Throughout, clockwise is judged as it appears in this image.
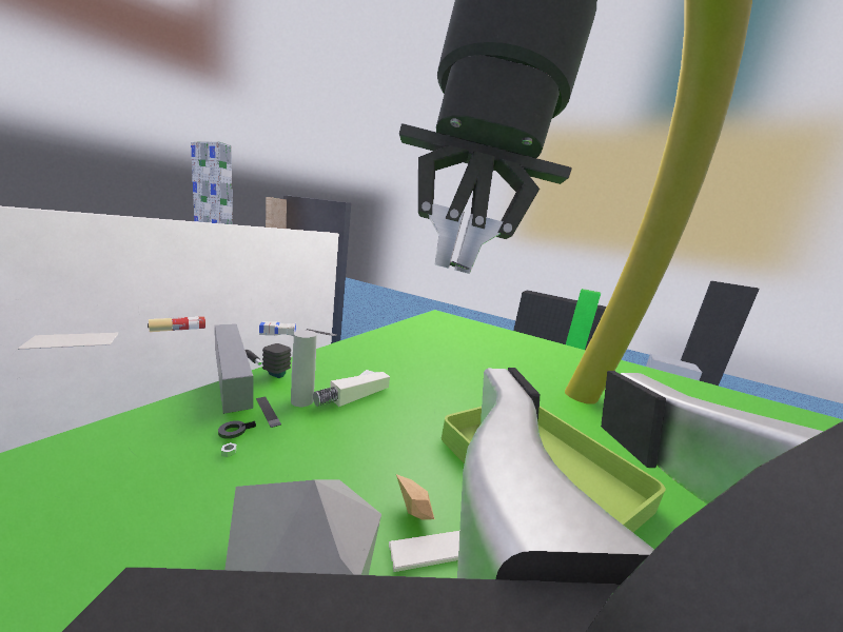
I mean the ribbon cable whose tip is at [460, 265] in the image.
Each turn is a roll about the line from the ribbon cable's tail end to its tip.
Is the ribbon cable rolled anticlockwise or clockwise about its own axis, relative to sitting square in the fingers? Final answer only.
Clockwise
